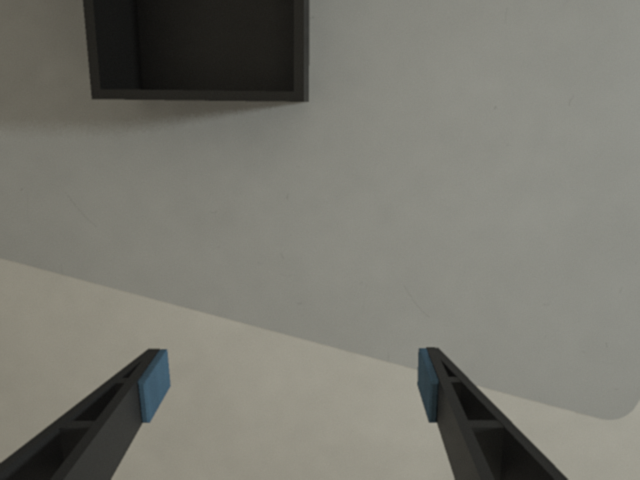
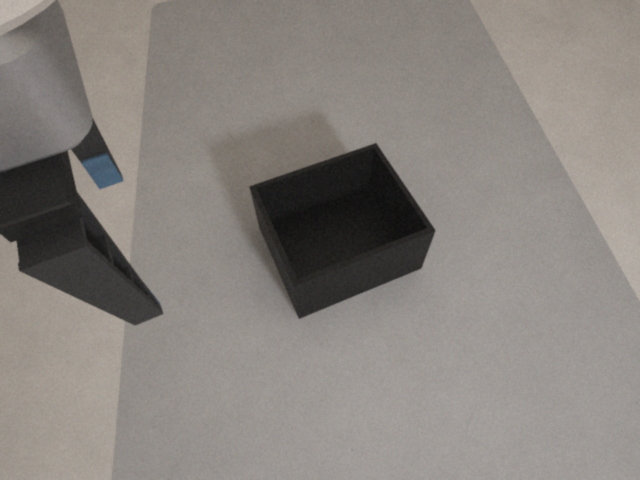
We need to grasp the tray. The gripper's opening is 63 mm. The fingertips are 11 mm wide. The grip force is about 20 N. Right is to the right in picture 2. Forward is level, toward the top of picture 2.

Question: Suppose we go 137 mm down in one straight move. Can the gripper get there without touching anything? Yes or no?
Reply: Yes
